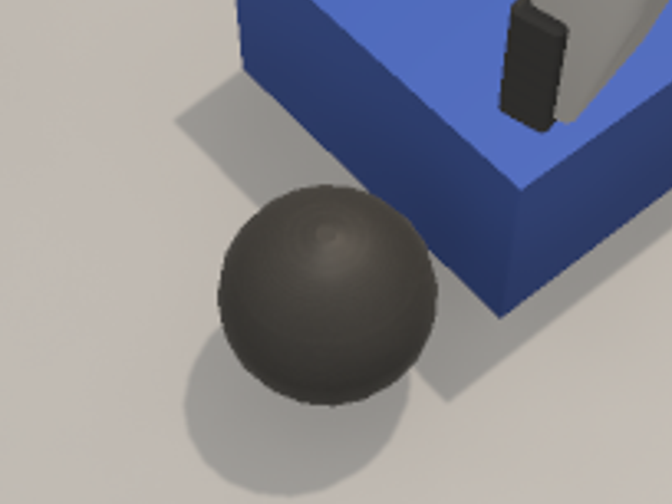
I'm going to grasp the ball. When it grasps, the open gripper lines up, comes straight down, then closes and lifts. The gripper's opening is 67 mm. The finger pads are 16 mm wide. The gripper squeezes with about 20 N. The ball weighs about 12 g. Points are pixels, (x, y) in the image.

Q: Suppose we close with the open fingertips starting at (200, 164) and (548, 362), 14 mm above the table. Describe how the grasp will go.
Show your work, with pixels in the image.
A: Way in: clear.
The fingers overlap it by 19 mm from their tips.
Width at the pads: 33 mm
Once gripped, the pads press on it about 10° from head-on.
Weight: about 12 g
Center of mass: (327, 294), 10 mm horizontally from the middle of where it's gripped
The pads can hold that.
Answer: It's held firmly, and lifts cleanly.
